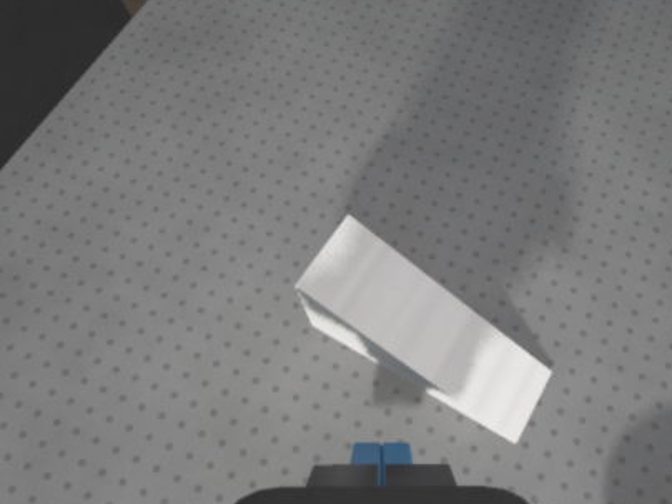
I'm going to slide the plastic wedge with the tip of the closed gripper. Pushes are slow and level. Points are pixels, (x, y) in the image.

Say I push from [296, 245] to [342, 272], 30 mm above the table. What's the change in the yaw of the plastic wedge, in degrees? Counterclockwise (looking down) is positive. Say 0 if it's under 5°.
0
